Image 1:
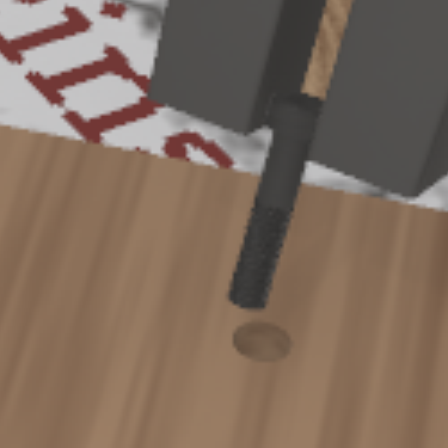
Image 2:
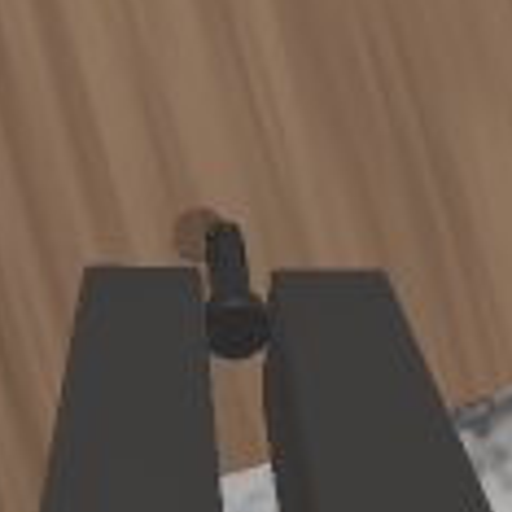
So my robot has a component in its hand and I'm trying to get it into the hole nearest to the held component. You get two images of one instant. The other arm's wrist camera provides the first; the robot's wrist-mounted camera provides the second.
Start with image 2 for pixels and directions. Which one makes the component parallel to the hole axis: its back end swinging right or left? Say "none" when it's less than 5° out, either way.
none
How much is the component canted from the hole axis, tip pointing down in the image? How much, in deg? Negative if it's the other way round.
-21
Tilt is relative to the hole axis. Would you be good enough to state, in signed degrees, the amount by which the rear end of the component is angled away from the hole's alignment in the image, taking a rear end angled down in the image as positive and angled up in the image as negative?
+21°
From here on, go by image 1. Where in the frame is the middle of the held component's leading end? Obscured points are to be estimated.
(246, 302)
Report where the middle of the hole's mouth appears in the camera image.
(262, 341)
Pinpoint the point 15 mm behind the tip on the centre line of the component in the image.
(299, 114)
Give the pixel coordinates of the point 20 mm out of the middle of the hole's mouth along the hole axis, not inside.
(298, 131)
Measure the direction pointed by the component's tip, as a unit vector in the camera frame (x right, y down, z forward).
[-0.21, 0.92, 0.34]
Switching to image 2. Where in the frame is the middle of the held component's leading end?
(223, 237)
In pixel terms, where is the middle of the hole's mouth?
(200, 235)
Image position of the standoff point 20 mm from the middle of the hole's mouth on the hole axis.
(209, 250)
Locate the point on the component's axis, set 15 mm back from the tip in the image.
(235, 325)
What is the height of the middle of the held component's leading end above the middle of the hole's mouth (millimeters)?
3 mm
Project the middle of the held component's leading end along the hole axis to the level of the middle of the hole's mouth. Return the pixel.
(221, 235)
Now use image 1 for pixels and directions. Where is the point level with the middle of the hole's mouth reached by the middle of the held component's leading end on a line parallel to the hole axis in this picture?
(241, 332)
